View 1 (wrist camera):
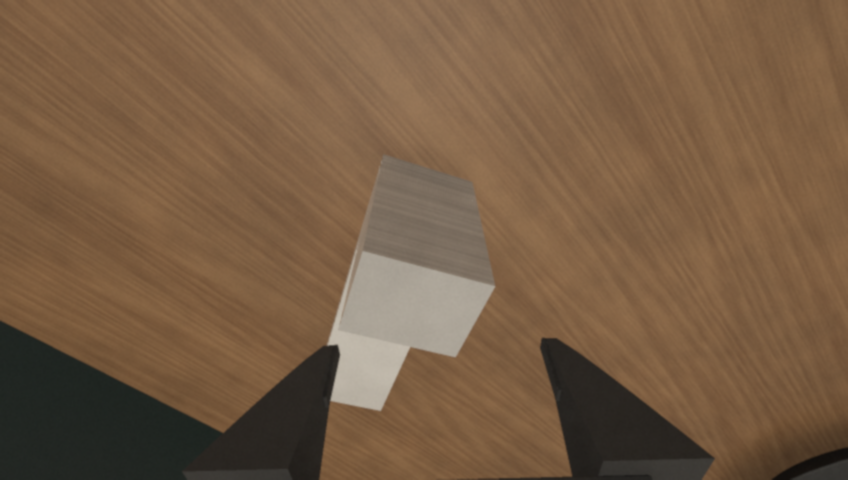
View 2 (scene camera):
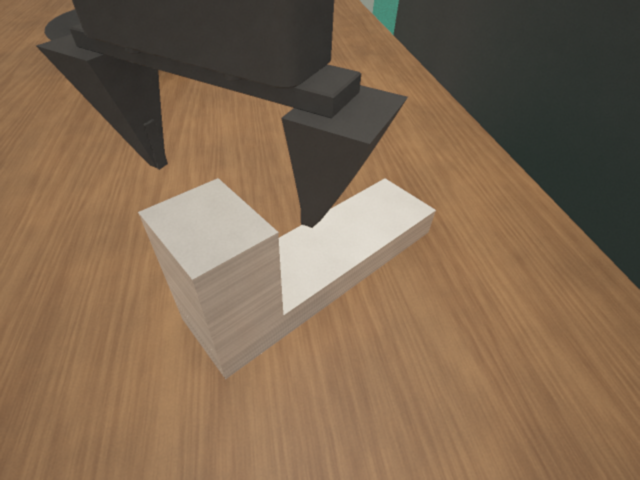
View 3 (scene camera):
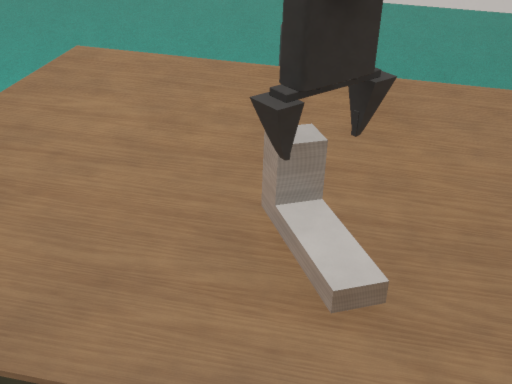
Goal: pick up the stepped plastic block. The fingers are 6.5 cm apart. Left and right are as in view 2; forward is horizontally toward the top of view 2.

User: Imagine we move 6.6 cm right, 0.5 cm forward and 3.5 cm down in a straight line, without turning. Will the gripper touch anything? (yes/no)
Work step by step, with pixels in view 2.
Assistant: Path of the gripper's tip: [229, 192] to [386, 249]
Height above the table: 6.2 cm to 2.7 cm
Nothing is in the way.
Answer: no
